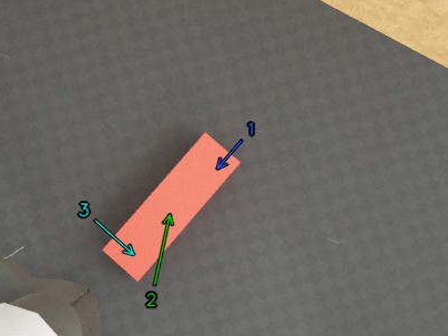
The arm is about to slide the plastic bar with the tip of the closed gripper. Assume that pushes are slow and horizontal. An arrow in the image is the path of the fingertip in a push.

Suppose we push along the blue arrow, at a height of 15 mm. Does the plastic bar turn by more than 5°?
No.
